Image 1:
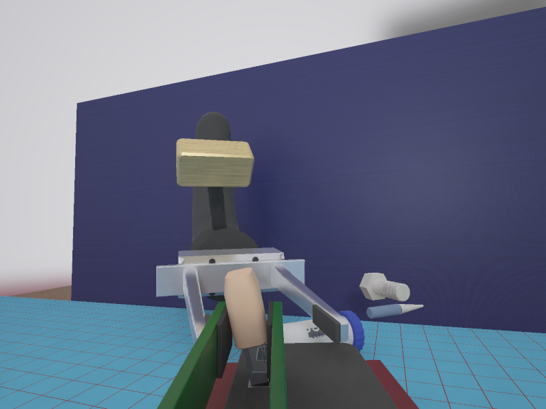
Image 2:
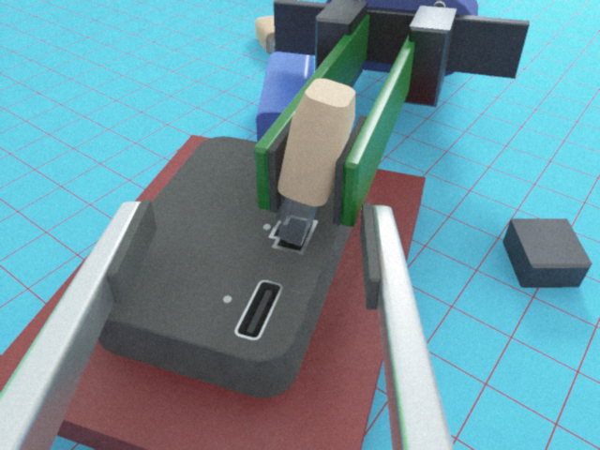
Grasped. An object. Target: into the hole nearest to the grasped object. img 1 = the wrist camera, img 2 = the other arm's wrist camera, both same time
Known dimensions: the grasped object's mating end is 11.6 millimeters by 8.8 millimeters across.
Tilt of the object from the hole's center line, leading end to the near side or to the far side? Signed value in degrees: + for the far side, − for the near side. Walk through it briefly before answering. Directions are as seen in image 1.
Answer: If it were straight, the object would be seen about 67° from end-on
It's seen about 61° from end-on
Its back end leans 67 - 61 = 6° to the near side, so its leading end points to the far side
=> 6
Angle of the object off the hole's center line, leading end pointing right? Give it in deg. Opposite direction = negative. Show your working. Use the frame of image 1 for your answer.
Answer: Leading end at (260, 375)
30 mm back along its center line: (244, 301)
If it were straight, that would be at (259, 297)
The difference has a component of 14.1 px left
At about 2.55 px/mm, that's 14.1 / 2.55 = 5.5 mm
Its back end leans asin(5.5 / 30) = 11° that way, so its leading end points right
=> 11
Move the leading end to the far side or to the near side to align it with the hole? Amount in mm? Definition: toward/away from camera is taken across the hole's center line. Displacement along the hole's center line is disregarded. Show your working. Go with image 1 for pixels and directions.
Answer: Image 1: leading end at (260, 375), hole at (260, 379)
Image 2: leading end at (295, 230), hole at (295, 233)
Let g be the gap along the axis, d the offset away from image 1's camera, and s the offset to the right in image 1
s ≈ -0.1 mm
In image 1 it looks 1.3 mm out along the axis: 0.92 g + 0.4 d = 1.3
In image 2 it looks 0.9 mm out along the axis: 0.72 g - 0.67 d + 0.2 s = 0.9
Solving: g = 1.4 mm, d = 0.1 mm
=> 0.1 mm to the near side
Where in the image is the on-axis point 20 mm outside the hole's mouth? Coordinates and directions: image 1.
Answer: (259, 326)
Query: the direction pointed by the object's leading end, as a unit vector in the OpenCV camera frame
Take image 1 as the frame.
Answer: [0.20, 0.98, 0.04]
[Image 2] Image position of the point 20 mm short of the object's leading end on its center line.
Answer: (310, 170)
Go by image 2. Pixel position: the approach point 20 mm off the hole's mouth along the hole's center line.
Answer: (294, 176)
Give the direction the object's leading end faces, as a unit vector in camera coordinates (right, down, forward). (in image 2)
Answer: [-0.20, 0.75, 0.63]
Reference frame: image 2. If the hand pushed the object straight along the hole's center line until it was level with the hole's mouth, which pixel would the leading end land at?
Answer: (295, 234)
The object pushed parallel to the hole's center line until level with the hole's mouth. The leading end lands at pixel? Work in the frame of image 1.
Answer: (260, 379)
